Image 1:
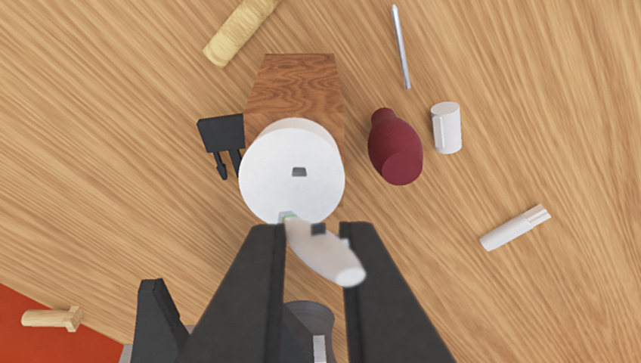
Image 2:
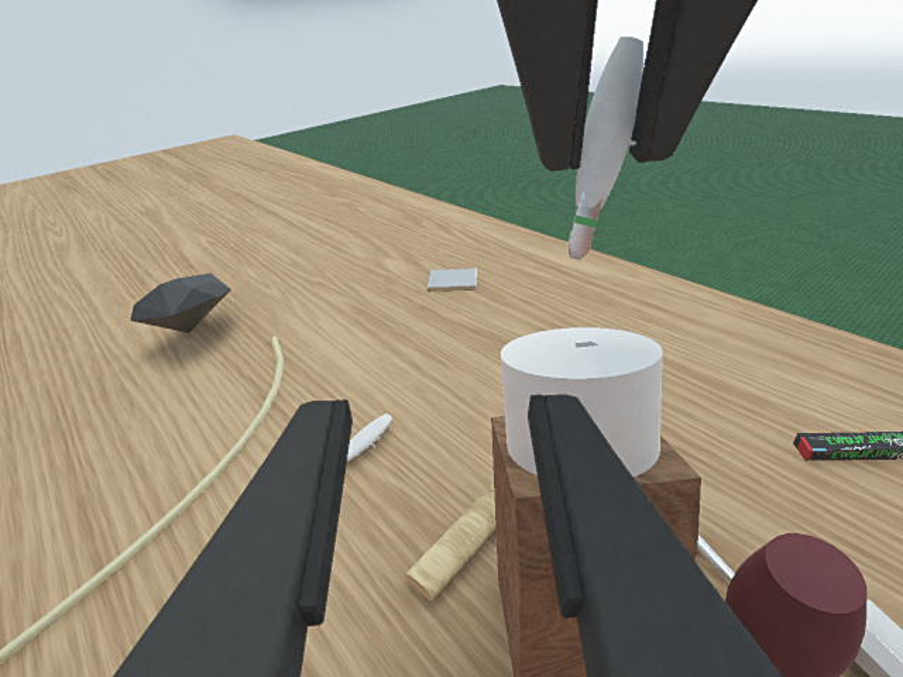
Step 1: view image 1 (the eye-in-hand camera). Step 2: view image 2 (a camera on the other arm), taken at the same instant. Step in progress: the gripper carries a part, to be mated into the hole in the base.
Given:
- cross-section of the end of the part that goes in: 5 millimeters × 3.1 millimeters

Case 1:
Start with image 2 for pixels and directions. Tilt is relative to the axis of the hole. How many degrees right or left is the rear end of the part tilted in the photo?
16° right.
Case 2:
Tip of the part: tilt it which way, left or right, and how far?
16° to the right
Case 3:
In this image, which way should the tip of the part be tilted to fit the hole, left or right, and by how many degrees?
Right, 16 degrees
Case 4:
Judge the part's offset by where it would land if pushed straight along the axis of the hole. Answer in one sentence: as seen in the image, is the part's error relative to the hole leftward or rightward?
Its error is leftward.
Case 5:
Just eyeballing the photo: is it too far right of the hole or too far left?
It's too far left.
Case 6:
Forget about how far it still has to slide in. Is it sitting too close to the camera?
Yes
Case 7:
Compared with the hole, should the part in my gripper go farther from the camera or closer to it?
It should go farther from the camera.
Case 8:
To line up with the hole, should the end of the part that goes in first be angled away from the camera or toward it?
away
